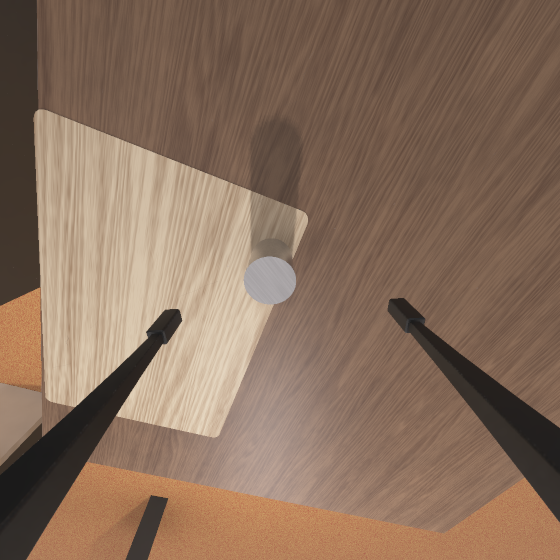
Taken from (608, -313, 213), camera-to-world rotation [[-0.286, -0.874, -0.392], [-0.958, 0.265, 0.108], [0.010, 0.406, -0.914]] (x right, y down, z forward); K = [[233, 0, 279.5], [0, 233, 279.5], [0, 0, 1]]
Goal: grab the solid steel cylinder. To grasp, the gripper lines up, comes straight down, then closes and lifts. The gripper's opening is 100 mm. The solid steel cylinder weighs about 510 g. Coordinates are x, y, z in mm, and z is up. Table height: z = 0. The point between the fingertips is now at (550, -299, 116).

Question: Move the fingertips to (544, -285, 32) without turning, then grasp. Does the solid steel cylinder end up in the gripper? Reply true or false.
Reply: true

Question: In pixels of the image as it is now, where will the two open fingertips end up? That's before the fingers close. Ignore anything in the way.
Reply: (207, 270) and (327, 264)

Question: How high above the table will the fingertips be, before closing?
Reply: 32 mm
